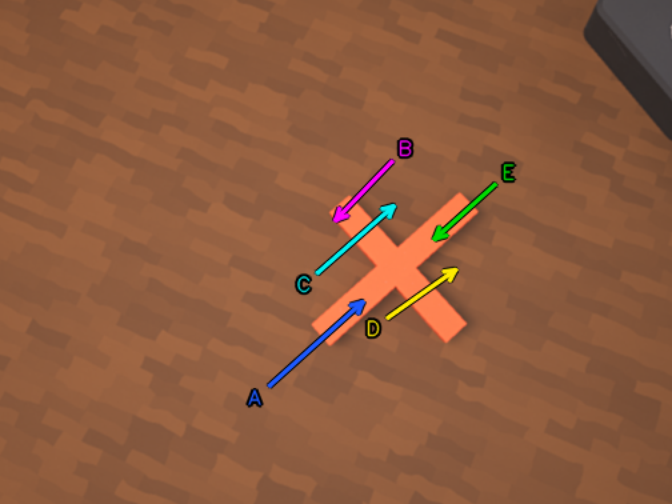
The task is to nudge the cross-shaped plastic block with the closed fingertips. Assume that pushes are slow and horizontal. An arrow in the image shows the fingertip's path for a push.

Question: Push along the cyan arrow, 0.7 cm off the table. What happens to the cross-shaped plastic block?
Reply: It slides, and turns clockwise by about 30° (seen from above).
